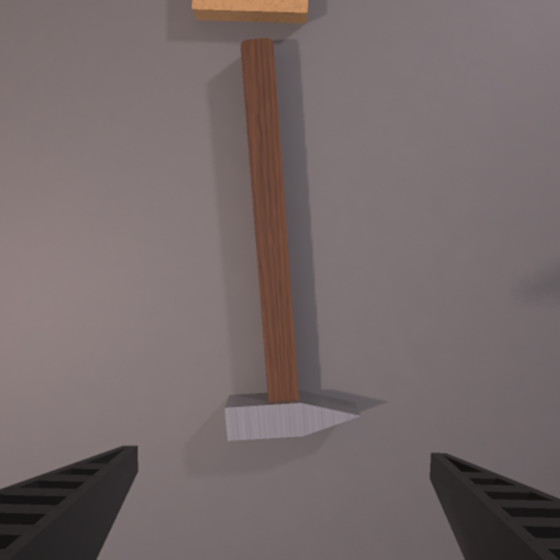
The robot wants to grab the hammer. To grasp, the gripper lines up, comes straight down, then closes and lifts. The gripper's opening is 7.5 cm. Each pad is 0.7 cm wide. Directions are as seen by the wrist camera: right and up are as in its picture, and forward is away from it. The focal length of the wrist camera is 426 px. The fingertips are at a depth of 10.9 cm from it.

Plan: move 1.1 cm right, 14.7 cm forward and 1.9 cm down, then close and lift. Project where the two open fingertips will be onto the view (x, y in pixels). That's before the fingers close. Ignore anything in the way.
(237, 387) and (361, 389)

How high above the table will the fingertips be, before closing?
1.0 cm

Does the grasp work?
Yes.
